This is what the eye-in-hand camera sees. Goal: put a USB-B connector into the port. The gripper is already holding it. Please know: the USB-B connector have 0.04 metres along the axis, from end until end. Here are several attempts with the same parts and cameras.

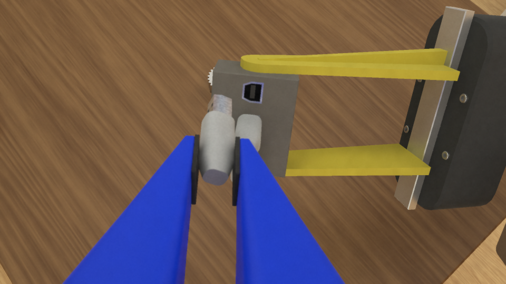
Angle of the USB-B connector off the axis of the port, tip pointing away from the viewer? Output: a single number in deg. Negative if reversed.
-19

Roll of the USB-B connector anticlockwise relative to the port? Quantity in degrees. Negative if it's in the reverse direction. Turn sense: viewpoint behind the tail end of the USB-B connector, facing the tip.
-24

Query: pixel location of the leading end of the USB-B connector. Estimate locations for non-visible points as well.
(219, 102)

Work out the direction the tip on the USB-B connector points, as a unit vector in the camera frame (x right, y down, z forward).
[-0.03, -0.69, 0.72]

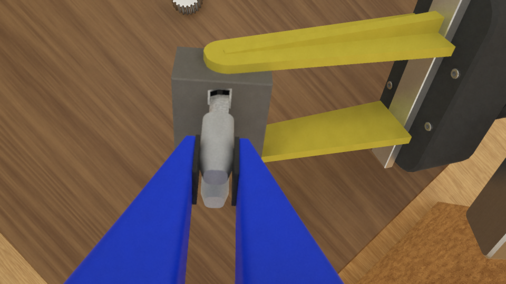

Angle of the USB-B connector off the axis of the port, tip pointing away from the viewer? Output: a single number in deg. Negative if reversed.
0

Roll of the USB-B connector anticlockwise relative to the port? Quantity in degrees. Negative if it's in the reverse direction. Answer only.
0

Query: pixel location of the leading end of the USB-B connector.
(219, 102)

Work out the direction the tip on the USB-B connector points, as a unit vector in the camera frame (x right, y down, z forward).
[-0.03, -0.69, 0.72]

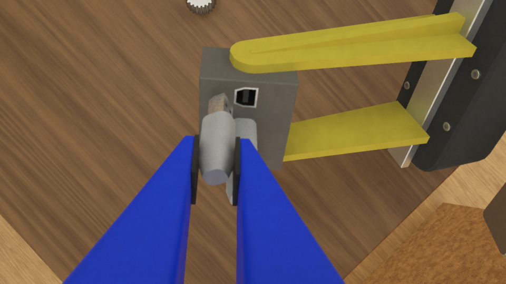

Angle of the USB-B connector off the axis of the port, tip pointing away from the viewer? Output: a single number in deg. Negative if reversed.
0

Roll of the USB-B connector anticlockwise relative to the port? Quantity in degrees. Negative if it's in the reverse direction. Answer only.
29

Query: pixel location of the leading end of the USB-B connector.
(220, 102)

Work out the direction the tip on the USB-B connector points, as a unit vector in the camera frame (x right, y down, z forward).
[-0.01, -0.69, 0.72]

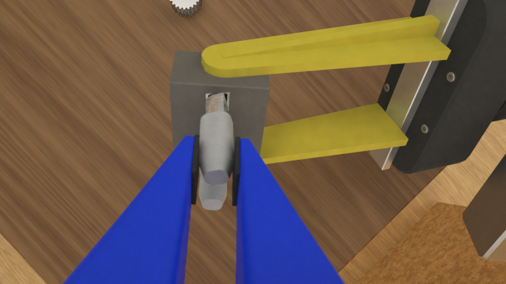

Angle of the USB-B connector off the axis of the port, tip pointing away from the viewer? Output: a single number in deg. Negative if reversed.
-1

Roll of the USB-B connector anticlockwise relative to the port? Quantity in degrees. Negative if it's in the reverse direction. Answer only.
17

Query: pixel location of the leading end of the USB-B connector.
(216, 101)

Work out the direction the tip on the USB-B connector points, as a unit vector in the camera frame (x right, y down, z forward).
[-0.06, -0.70, 0.71]

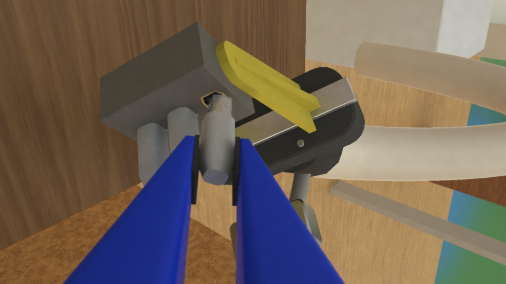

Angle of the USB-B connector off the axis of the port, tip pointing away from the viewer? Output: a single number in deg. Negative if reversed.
15

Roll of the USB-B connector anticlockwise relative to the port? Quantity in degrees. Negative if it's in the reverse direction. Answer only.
35

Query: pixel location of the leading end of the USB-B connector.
(219, 102)

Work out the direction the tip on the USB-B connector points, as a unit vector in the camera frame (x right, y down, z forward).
[-0.03, -0.69, 0.72]

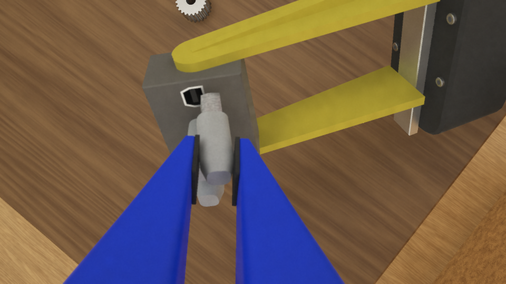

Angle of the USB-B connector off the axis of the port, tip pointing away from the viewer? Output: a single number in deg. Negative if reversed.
-1

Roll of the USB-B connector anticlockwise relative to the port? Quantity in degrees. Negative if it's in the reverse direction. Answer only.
-14

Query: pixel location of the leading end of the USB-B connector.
(209, 100)

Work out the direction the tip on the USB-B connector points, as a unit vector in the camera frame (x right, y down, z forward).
[-0.15, -0.72, 0.68]

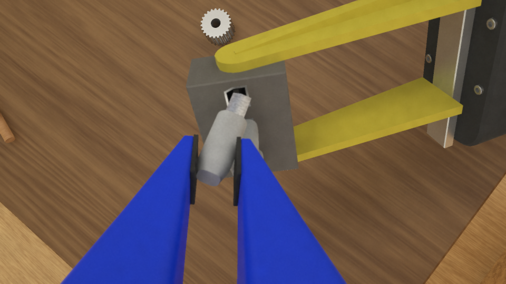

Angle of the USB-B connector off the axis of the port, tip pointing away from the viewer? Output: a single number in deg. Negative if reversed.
-9

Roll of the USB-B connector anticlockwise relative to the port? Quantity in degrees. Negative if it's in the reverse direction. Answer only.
-30

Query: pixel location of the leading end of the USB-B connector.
(239, 100)

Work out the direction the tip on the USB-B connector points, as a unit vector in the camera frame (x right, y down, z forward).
[0.24, -0.71, 0.66]
